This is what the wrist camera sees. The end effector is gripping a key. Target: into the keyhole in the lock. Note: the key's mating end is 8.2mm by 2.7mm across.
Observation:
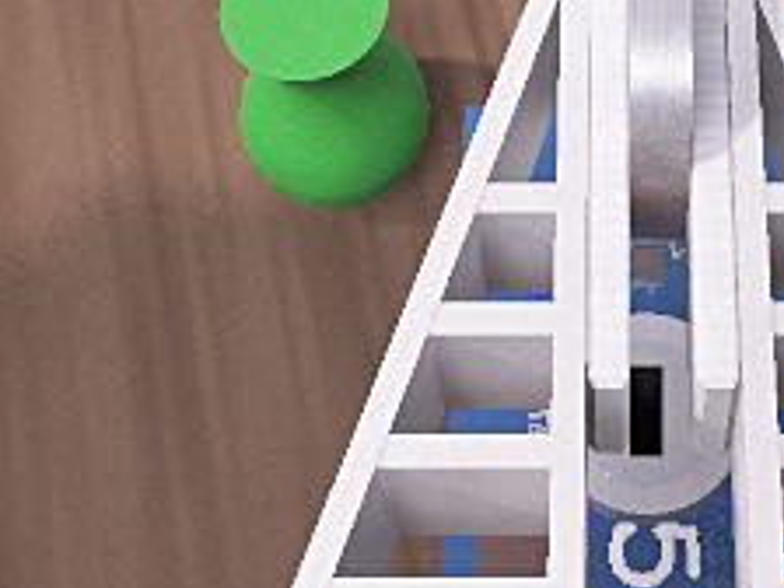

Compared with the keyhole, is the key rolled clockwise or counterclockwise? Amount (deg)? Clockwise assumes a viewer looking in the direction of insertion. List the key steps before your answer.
Across its tip, its midline runs from (631, 271) to (662, 271)
Matched to the keyhole, that would run from (631, 271) to (662, 271)
So it's rolled about 0°
Answer: 0 degrees
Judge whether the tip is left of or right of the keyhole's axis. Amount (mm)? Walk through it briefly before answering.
Tip at (647, 271), keyhole at (646, 410)
Gap along the axis ≈ 27.4 mm
Pushed straight in, it lands at (643, 375)
Its miss has a component of 4.1 px left
Scale that way ≈ 10.25 px/mm
Offset = 4.1 / 10.25 = 0.4 mm
Answer: 0.4 mm left
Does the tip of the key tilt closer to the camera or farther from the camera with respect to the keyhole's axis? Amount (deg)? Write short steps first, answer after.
Tip at (647, 271)
30 mm back along its center line: (652, 135)
If it were straight, that would be at (652, 118)
The difference has a component of 17.2 px closer to the camera
At about 12.66 px/mm, that's 17.2 / 12.66 = 1.4 mm
Its tail end leans asin(1.4 / 30) = 3° that way, so its tip points farther from the camera
Answer: 3 degrees farther
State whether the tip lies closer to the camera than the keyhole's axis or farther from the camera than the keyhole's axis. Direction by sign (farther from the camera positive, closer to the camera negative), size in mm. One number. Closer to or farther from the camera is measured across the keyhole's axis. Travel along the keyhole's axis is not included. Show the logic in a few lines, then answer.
Tip at (647, 271), keyhole at (646, 410)
Gap along the axis ≈ 27.4 mm
Pushed straight in, it lands at (643, 375)
Its miss has a component of 35.3 px farther from the camera
Scale that way ≈ 10.23 px/mm
Offset = 35.3 / 10.23 = 3.5 mm
Answer: 3.5
